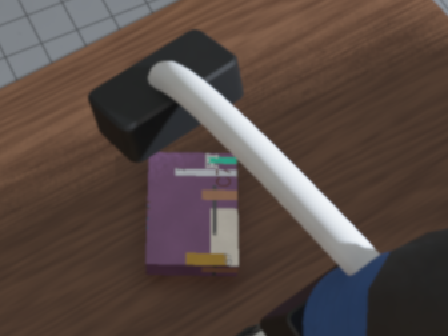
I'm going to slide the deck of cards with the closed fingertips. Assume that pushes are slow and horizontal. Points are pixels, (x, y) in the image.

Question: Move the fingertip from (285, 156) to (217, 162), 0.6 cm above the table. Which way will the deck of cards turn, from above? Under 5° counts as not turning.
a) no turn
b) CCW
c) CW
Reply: b
